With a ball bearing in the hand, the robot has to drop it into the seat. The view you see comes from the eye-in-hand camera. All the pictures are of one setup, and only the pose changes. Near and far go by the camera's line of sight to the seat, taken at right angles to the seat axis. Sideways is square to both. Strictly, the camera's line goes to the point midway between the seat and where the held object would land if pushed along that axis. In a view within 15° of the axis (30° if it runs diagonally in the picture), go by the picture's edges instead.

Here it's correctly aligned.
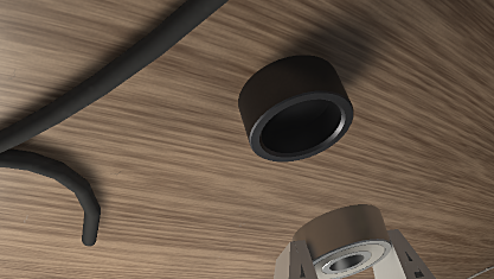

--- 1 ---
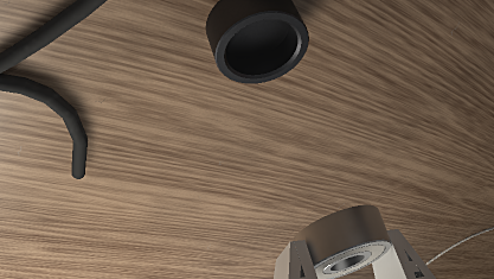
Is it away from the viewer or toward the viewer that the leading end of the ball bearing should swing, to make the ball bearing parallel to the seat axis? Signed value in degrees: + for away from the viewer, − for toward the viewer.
+3

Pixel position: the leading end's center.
[335, 229]

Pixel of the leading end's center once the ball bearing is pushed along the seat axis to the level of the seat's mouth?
[270, 50]

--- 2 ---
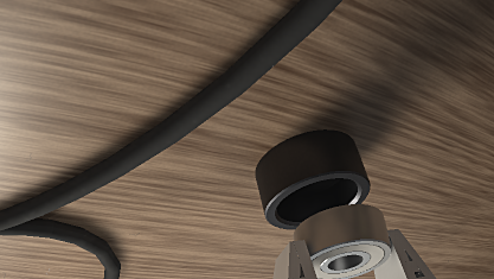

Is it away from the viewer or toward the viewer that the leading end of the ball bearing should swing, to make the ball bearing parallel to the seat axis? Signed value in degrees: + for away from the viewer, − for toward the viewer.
-3

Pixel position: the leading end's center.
[338, 228]

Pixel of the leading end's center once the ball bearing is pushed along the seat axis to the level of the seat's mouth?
[325, 184]

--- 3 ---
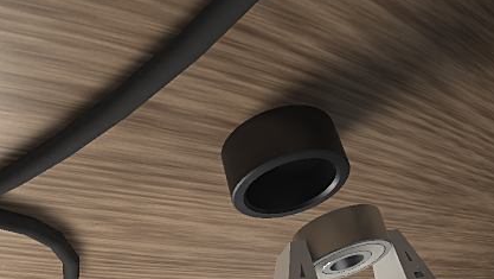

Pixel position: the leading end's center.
[336, 229]

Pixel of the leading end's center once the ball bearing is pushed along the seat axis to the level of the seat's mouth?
[323, 189]

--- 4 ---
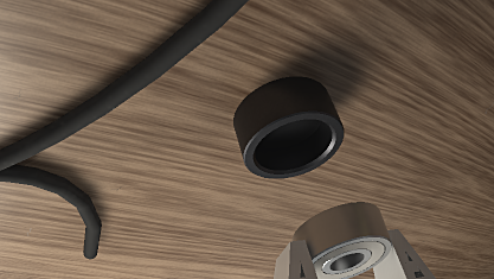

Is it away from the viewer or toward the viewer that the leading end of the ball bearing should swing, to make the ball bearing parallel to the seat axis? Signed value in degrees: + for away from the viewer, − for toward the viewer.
-2

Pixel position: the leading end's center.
[336, 229]

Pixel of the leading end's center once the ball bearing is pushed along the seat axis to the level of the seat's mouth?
[303, 133]

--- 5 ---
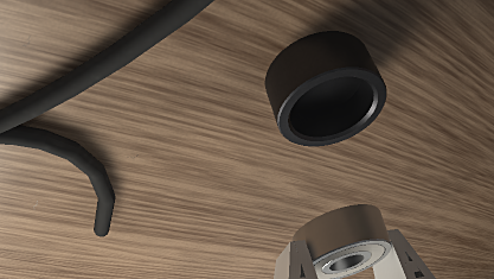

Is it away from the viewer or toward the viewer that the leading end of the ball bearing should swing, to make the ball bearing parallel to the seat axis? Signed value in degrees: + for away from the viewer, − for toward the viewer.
+1

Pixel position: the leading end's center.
[336, 228]

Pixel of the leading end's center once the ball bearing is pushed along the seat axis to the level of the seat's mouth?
[308, 138]

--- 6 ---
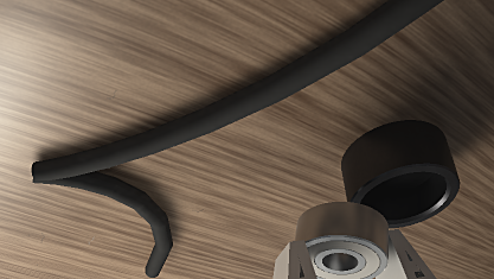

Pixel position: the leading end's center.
[342, 229]

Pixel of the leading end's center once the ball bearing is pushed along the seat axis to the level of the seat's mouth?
[338, 205]

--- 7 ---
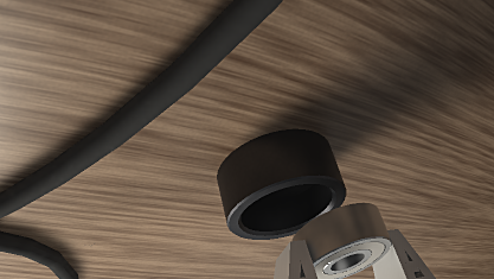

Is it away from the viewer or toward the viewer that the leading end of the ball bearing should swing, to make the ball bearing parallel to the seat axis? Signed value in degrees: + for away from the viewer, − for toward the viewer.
0

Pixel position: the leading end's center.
[335, 229]

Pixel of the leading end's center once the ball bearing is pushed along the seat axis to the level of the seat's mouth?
[328, 206]
